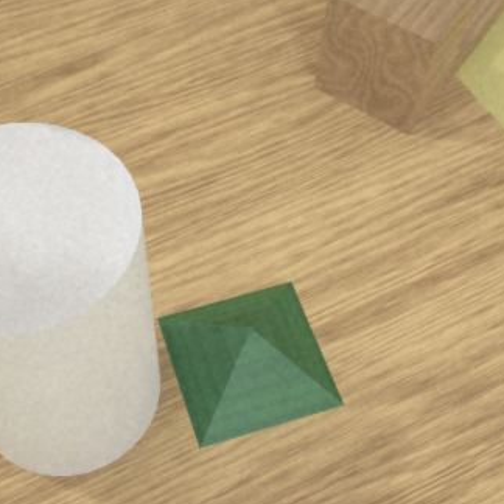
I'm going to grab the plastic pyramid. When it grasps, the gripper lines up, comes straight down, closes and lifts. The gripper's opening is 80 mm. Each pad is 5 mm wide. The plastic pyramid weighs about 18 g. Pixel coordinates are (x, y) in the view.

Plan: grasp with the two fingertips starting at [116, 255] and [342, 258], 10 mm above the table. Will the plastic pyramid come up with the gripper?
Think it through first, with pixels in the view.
Way in: clear.
Between the pads: nothing. They close 14 mm to the side of it.
Answer: No.
